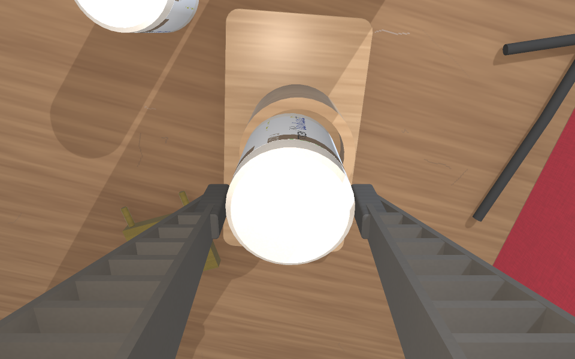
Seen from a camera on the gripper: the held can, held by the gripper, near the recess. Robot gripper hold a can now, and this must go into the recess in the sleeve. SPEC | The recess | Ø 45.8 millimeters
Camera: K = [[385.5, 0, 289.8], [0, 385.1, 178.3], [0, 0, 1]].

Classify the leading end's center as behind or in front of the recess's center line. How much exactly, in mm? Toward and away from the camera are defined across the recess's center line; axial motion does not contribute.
Behind, 0.2 mm
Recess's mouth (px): (297, 155)
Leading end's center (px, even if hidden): (290, 157)
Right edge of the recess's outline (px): (344, 154)
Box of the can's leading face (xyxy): [249, 116, 331, 195]
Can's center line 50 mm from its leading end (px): (290, 199)
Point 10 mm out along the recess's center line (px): (297, 162)
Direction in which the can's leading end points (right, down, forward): [0.00, -0.35, 0.94]
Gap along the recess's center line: 1.8 mm
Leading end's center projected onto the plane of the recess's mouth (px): (290, 156)
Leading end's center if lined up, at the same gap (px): (297, 157)
